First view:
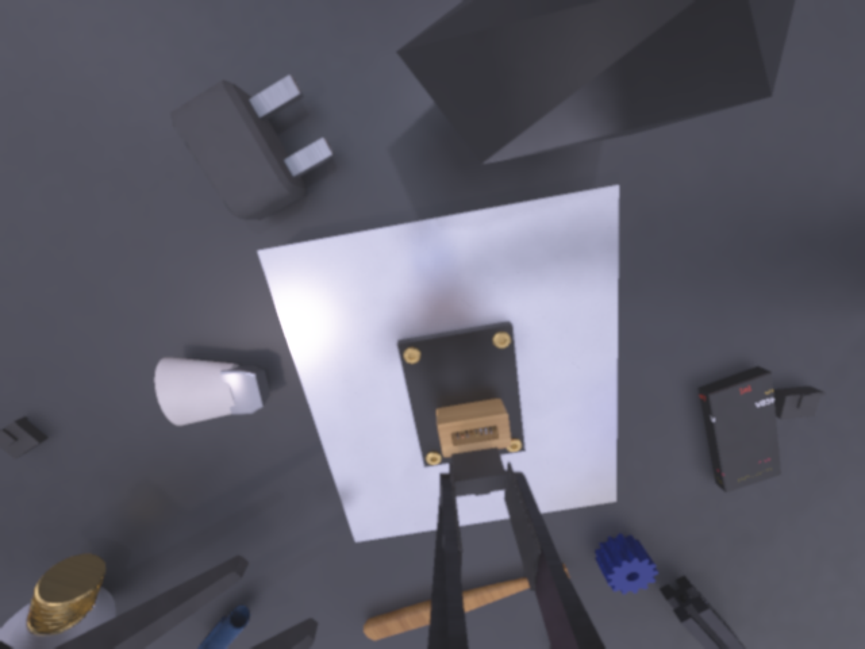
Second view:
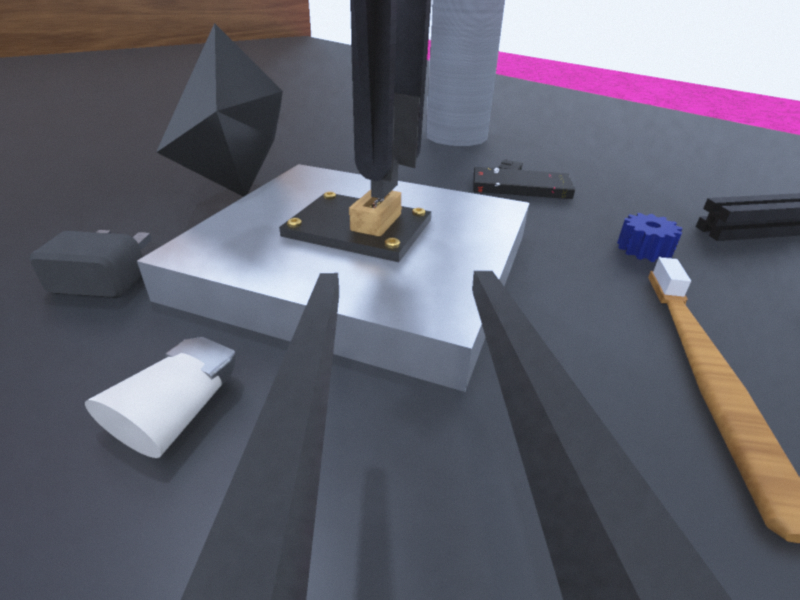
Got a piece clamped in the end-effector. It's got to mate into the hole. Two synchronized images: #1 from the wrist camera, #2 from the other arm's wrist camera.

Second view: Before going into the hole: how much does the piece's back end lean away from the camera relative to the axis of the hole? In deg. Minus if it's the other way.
0
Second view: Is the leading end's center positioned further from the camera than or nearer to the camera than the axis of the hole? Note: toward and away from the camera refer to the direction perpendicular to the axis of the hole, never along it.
Nearer
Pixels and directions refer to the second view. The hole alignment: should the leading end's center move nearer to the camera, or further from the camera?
Further
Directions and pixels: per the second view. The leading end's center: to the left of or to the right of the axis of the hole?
Right
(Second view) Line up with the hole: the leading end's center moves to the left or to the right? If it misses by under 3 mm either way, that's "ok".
Left
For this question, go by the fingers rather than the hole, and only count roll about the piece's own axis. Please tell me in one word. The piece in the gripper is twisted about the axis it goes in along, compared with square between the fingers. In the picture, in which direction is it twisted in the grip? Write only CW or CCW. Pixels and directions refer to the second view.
CCW
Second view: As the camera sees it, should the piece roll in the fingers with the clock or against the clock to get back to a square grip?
with the clock
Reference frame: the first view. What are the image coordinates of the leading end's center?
(475, 456)
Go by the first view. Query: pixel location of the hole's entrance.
(474, 435)
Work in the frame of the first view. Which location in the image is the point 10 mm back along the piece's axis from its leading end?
(479, 475)
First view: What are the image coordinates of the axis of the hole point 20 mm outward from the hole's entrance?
(483, 471)
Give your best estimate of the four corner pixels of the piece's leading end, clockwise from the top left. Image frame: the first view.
(450, 453), (497, 446), (499, 459), (452, 466)
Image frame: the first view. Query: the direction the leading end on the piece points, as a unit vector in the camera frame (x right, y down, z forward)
[-0.02, -0.31, 0.95]
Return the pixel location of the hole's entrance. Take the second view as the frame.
(376, 199)
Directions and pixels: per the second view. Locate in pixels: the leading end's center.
(384, 191)
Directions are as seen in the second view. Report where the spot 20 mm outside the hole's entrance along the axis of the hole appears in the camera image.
(376, 160)
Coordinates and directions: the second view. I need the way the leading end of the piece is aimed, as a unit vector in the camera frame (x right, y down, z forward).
[-0.02, 0.81, 0.58]
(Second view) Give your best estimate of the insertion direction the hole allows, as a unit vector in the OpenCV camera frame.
[-0.03, 0.82, 0.58]
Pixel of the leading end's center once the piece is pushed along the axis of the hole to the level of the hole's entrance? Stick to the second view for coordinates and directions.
(384, 202)
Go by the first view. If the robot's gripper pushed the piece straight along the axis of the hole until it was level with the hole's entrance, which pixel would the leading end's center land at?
(473, 446)
